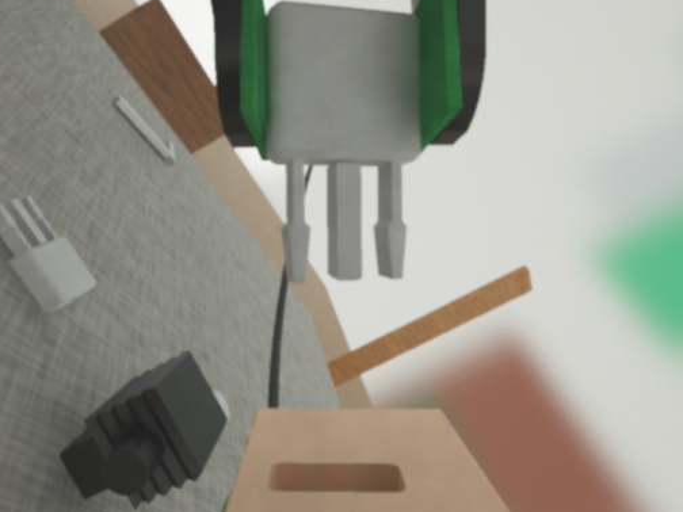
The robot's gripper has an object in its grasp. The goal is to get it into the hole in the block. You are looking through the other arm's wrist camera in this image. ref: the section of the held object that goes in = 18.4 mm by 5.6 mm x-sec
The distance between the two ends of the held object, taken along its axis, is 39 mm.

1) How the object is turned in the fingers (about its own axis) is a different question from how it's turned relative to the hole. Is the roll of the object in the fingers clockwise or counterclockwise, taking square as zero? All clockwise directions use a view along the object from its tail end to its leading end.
Counterclockwise
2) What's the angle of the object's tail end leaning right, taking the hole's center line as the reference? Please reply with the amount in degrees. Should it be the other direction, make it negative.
-0.3
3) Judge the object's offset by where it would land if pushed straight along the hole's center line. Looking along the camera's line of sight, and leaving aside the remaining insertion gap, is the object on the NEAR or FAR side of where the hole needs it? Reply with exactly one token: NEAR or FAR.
FAR
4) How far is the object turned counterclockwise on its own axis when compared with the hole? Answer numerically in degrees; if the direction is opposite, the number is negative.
13.8
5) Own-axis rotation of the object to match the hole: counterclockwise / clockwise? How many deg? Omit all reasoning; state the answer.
Clockwise, 13.8 deg
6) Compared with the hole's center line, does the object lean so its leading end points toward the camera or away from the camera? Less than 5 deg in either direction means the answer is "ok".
ok
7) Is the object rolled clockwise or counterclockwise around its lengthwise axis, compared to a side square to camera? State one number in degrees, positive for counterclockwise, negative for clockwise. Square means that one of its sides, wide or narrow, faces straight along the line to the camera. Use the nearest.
17.8
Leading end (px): [344, 278]
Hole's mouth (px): [335, 476]
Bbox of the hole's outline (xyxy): [266, 462, 408, 492]
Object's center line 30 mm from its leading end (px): [342, 77]
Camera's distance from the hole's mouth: 7.1 cm
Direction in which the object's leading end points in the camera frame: [0.01, 1.00, 0.04]
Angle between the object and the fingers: 7.8 deg
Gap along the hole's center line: 29.0 mm
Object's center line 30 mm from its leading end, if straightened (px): [343, 76]
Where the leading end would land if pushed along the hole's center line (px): [345, 467]
